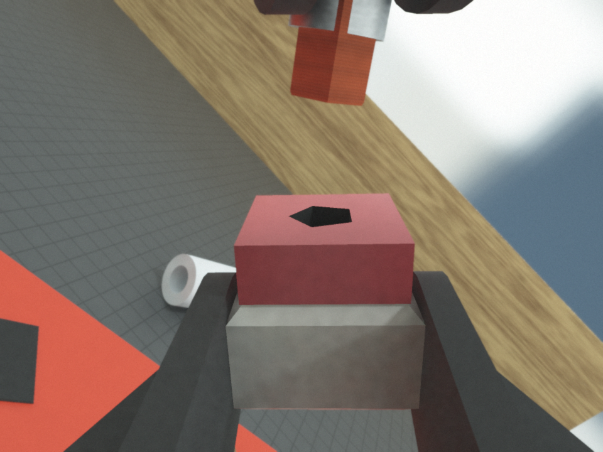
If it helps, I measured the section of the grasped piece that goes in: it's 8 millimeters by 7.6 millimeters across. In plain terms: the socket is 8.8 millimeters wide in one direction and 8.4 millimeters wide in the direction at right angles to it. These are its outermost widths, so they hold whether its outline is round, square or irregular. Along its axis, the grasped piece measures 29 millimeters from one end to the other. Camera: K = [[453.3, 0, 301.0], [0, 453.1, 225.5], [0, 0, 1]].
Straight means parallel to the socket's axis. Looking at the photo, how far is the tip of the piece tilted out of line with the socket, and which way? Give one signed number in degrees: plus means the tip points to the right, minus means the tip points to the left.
-10°
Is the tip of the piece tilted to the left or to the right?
The tip is tilted to the left.
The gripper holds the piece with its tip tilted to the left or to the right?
The tip is tilted to the left.
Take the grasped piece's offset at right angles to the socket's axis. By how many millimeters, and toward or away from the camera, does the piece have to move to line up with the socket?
6 mm away from the camera.
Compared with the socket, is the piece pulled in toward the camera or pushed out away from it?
Pulled in
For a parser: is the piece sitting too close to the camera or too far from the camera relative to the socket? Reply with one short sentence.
It is too close to the camera.
